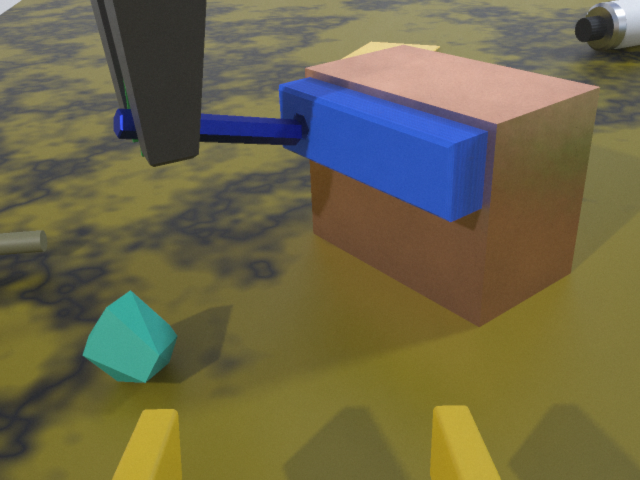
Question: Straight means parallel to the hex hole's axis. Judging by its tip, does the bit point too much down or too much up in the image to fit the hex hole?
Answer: down

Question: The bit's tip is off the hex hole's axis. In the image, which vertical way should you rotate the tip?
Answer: Up

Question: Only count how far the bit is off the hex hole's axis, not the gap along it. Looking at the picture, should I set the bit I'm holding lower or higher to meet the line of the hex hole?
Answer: higher

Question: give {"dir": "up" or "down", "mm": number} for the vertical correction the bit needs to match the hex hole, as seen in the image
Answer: {"dir": "up", "mm": 1.4}

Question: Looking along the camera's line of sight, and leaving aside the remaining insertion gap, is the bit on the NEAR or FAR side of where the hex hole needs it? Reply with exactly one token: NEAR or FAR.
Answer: NEAR

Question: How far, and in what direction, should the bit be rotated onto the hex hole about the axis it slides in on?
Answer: 11.5 degrees counterclockwise

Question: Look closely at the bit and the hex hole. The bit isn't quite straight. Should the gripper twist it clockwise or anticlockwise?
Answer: anticlockwise

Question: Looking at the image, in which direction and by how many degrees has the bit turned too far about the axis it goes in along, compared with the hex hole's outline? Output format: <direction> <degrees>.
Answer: clockwise 11.5
